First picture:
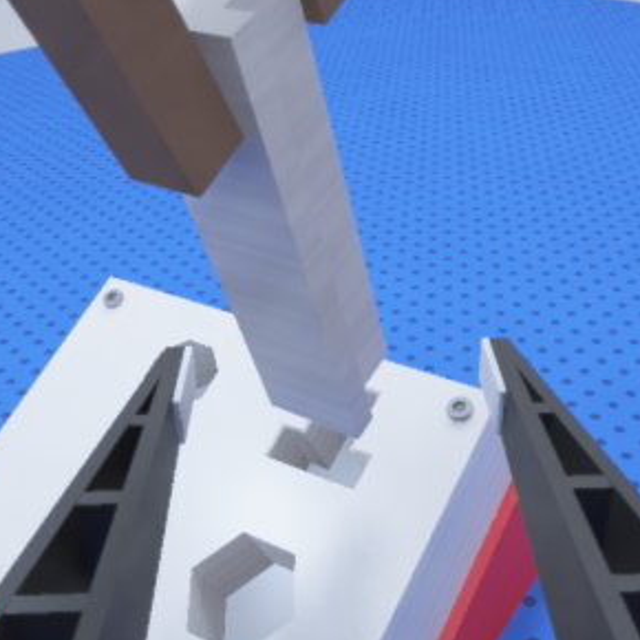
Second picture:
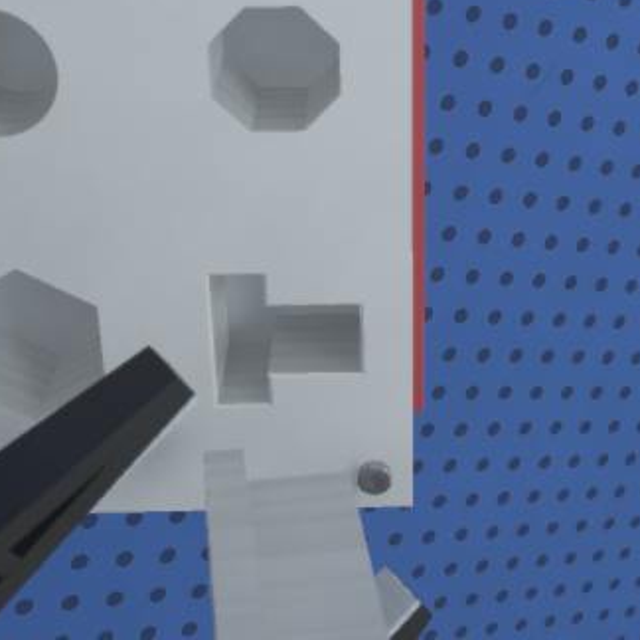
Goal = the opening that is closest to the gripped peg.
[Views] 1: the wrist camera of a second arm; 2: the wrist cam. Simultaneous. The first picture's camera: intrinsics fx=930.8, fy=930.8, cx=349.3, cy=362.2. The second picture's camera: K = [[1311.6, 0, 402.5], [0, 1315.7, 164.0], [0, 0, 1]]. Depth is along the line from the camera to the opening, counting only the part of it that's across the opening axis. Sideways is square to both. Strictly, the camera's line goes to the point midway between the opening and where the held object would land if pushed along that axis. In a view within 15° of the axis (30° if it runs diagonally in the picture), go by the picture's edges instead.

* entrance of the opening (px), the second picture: (286, 341)
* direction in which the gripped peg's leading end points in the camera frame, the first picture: [0.19, 0.64, 0.74]
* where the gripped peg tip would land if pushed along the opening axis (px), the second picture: (288, 403)
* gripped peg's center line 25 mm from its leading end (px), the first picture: (308, 279)
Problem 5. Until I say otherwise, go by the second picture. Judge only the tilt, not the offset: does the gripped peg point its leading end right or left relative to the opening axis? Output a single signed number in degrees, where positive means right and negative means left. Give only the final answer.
-9
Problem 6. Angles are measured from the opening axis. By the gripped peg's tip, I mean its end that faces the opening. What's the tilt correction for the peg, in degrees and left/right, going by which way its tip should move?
9° right
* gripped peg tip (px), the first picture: (341, 383)
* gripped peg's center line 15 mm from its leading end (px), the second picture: (290, 587)
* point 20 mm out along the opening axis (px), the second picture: (277, 424)
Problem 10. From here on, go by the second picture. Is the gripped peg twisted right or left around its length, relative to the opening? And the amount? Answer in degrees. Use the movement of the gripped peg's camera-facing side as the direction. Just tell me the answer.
1° right
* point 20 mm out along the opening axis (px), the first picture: (299, 375)
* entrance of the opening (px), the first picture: (332, 428)
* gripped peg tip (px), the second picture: (278, 504)
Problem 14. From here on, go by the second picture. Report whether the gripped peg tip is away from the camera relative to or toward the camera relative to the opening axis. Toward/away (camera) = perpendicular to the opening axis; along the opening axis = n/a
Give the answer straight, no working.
away
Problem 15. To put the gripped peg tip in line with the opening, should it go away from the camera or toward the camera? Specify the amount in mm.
10 mm toward
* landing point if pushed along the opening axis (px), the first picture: (375, 444)
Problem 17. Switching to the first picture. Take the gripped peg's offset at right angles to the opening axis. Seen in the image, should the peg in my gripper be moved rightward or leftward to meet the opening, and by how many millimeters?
Leftward, 6 mm
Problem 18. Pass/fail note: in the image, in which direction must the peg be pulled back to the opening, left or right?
Left
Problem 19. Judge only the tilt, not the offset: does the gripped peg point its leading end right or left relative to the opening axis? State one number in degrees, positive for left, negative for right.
8
